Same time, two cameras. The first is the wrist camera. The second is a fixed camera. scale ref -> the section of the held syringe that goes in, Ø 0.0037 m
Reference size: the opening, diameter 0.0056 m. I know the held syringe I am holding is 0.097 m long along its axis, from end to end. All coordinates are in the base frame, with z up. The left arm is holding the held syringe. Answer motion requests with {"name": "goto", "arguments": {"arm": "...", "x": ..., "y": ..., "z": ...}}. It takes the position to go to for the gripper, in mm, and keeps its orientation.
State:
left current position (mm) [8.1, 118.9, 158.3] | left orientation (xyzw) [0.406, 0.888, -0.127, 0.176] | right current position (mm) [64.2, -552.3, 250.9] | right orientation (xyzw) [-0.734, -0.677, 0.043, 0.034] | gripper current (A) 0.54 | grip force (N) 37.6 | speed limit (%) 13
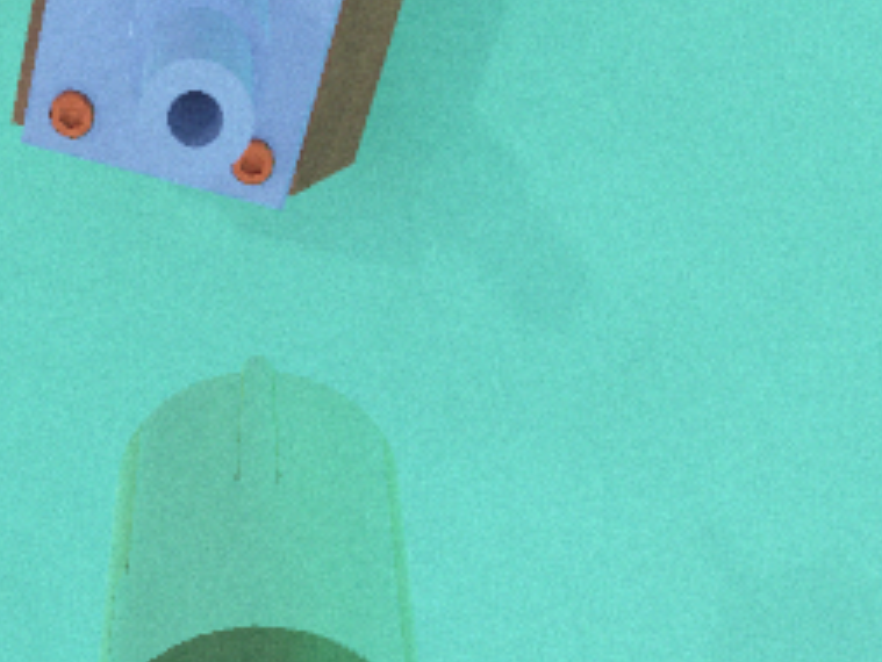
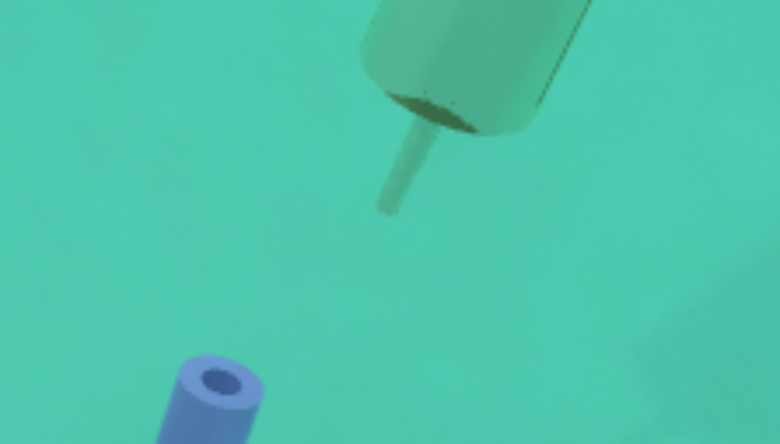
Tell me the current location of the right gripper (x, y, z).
[64.2, -552.3, 250.9]

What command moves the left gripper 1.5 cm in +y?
{"name": "goto", "arguments": {"arm": "left", "x": 8.1, "y": 133.9, "z": 158.3}}
